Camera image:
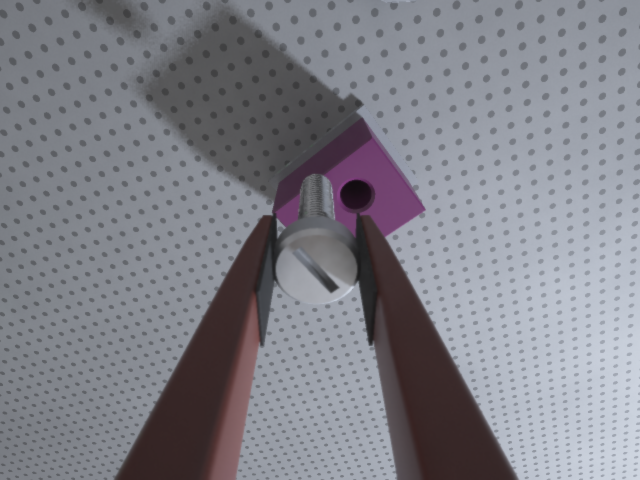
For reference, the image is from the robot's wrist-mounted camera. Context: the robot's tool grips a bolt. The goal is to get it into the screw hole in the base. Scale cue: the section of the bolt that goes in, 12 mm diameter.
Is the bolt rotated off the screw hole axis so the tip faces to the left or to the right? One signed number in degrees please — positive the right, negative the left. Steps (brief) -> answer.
Tip at (316, 188)
50 mm back along its center line: (316, 254)
If it were straight, that would be at (316, 254)
The difference has a component of 0.0 px to the left
At about 3.7 px/mm, that's 0.0 / 3.7 = 0.0 mm
Its rear end leans asin(0.0 / 50) = 0° that way
Answer: 0
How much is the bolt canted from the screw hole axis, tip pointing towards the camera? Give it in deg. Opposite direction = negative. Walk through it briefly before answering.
If it were straight, the bolt would be seen about 21° from end-on
It's seen about 21° from end-on
Its rear end leans 21 - 21 = 0°
Answer: 0
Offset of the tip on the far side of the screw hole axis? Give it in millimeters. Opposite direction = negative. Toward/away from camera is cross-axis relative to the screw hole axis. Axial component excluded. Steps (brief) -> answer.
Tip at (316, 188), screw hole at (356, 195)
Gap along the axis ≈ 7.9 mm
Pushed straight in, it lands at (316, 180)
Its miss has a component of 20.1 px nearer to the camera
Scale that way ≈ 2.35 px/mm
Offset = 20.1 / 2.35 = 8.6 mm
Answer: -8.6
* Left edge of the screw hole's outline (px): (340, 198)
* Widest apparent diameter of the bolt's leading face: 30 px
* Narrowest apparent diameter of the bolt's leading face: 28 px
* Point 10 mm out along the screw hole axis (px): (358, 205)
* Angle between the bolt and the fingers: 0°
